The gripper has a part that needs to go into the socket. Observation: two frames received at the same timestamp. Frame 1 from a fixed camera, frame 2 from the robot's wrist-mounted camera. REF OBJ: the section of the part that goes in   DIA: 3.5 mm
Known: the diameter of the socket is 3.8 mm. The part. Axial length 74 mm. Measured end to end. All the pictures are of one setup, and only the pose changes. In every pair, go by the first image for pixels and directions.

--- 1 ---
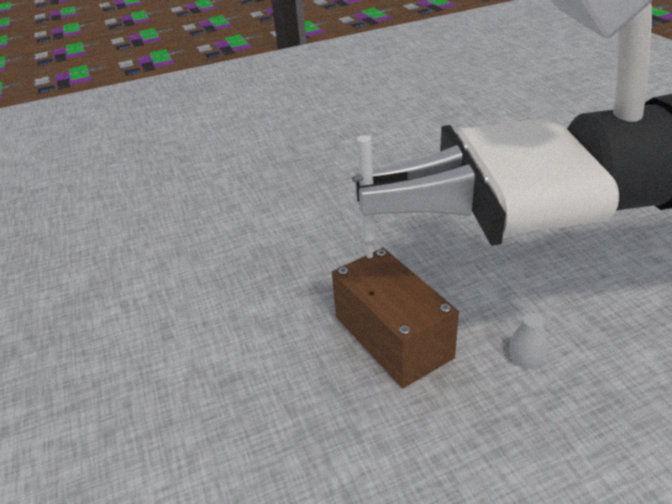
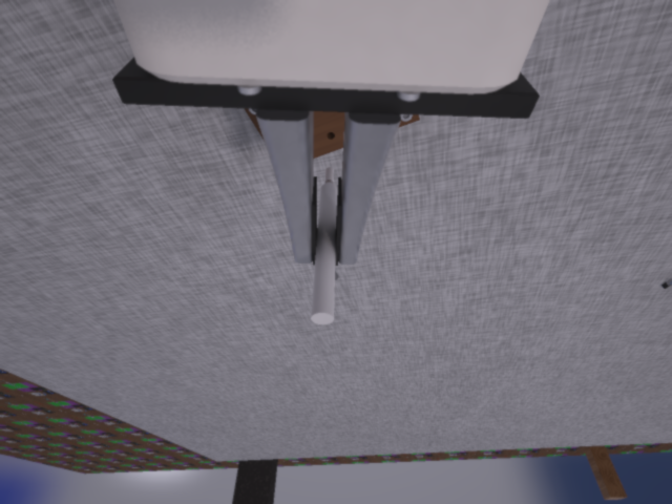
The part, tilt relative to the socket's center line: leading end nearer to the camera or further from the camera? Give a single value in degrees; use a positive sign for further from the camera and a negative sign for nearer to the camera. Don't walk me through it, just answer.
-1
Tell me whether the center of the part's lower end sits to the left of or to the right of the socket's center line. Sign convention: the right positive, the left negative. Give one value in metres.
0.000
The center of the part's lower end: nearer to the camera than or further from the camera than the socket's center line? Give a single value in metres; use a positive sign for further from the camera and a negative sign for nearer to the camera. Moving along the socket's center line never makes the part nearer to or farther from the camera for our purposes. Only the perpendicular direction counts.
0.000
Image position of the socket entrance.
[371, 293]
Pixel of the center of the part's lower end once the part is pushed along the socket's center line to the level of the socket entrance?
[371, 293]

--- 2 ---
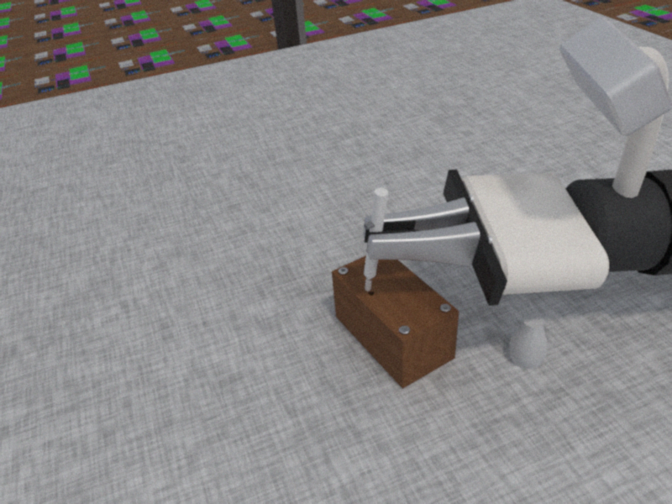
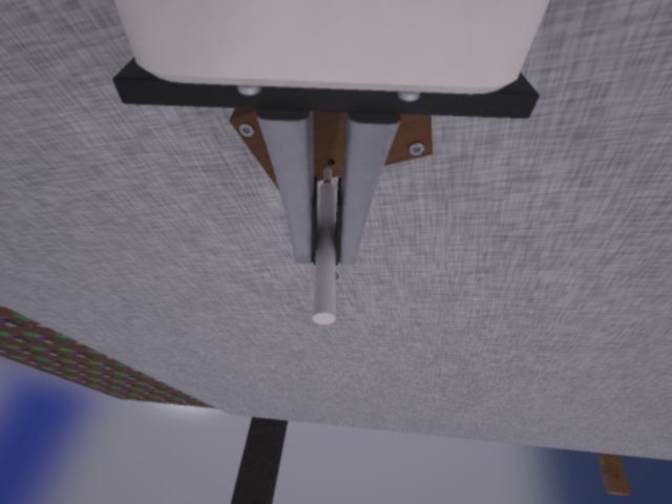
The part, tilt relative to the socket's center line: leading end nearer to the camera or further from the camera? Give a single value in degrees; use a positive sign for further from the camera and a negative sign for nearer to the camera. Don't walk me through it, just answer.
6
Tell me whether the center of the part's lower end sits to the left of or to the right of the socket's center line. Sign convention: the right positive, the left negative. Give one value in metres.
-0.002
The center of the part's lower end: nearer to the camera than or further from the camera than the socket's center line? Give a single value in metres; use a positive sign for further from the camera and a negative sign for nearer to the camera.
0.000
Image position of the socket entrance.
[371, 293]
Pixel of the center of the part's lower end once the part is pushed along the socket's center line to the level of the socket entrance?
[367, 292]

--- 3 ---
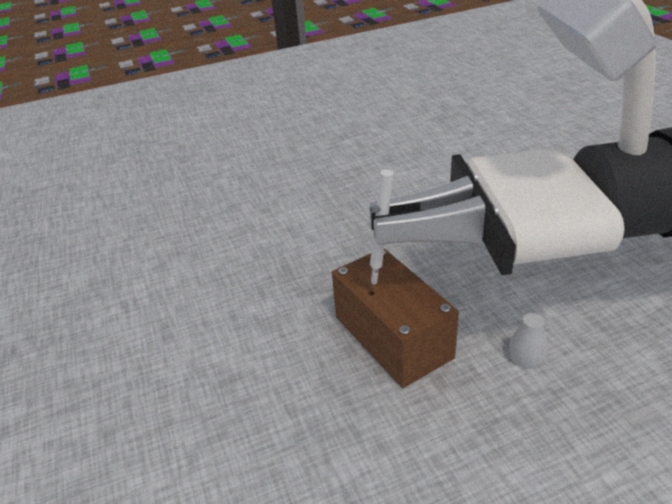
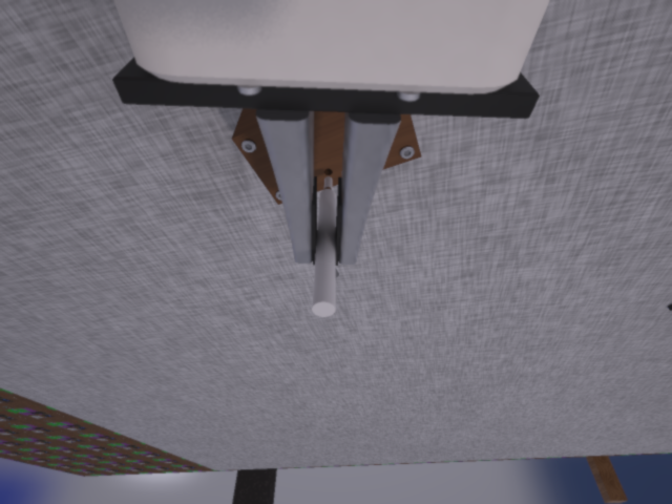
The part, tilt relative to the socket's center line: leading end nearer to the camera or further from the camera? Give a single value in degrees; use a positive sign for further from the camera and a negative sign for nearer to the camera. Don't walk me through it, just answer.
-1
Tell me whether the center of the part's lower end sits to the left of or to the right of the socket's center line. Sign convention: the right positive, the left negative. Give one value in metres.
0.002
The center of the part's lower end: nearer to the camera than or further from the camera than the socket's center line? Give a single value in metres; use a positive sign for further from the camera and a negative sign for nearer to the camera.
0.000
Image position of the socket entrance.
[371, 293]
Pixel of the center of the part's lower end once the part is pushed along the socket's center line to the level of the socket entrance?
[374, 292]
